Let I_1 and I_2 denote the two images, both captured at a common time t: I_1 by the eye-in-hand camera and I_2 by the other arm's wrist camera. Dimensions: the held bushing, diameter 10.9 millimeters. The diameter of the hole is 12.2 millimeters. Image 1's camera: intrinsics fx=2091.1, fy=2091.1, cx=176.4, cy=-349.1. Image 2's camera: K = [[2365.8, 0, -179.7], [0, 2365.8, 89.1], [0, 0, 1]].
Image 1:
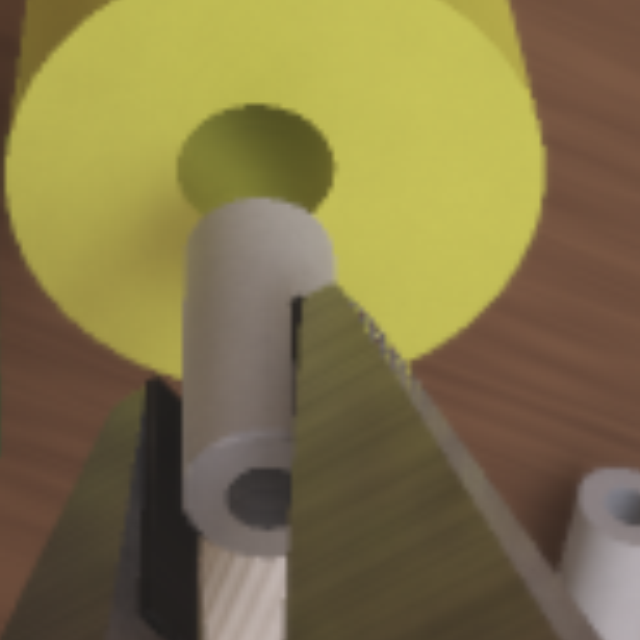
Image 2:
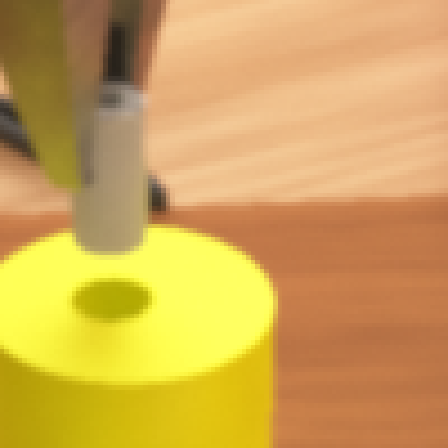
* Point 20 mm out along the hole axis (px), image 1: [263, 354]
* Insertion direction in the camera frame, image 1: [0.01, -0.41, 0.91]
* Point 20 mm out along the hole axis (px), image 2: [108, 178]
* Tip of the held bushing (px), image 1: [258, 258]
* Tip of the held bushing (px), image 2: [110, 238]
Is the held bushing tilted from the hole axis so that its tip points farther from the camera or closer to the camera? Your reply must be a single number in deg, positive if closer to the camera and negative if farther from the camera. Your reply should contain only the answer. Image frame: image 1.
0.2
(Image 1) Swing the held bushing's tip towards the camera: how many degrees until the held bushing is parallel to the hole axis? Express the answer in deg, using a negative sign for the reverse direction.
-0.2
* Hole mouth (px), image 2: [112, 298]
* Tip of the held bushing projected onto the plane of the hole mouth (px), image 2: [111, 298]
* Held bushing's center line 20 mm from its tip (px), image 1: [266, 469]
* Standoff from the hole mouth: 10 mm
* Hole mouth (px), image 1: [255, 169]
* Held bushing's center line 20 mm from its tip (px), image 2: [106, 114]
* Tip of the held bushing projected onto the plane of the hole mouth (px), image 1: [255, 169]
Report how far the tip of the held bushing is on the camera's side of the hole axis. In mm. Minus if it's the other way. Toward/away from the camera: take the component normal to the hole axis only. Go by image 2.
0
